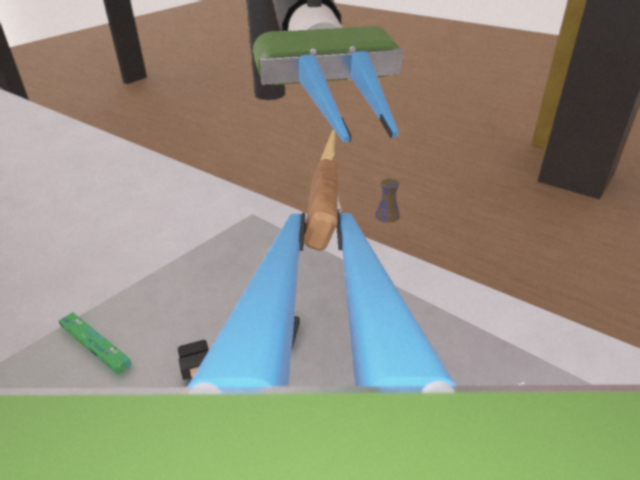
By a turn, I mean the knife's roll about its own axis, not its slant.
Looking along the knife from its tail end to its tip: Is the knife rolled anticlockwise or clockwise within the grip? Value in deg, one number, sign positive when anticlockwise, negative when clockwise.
-22
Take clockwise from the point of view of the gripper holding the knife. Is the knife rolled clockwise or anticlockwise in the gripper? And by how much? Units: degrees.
22 degrees clockwise
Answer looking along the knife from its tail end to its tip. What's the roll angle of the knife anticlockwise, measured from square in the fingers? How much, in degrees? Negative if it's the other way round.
-22
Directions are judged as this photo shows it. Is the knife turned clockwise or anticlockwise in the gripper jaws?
clockwise
